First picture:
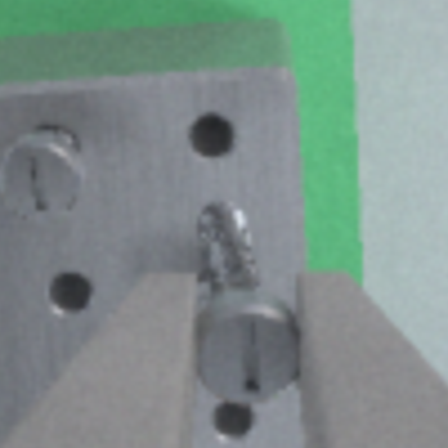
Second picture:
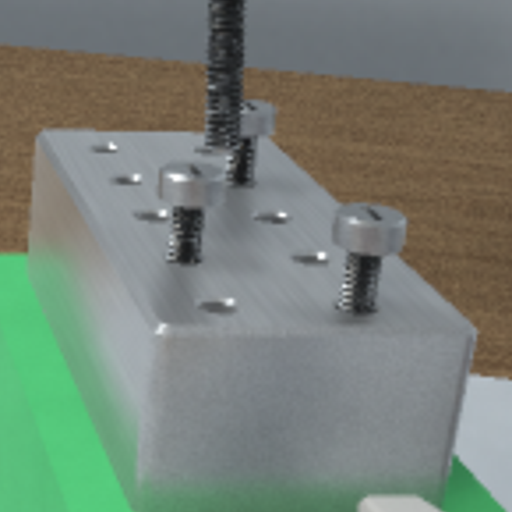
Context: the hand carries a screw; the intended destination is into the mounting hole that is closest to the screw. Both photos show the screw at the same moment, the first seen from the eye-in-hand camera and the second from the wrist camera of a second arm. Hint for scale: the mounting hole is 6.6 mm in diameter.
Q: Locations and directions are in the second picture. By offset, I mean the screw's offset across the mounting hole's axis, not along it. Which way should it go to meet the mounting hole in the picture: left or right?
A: Right

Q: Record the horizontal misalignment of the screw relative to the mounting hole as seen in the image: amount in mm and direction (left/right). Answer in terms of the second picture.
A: 2.3 mm left

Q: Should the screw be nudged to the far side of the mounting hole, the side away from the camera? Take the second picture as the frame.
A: No

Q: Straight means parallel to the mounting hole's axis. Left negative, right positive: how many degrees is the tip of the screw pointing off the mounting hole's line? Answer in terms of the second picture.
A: 5°

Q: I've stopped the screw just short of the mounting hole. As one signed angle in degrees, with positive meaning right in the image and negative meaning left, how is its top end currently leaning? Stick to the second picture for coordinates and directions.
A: -5°
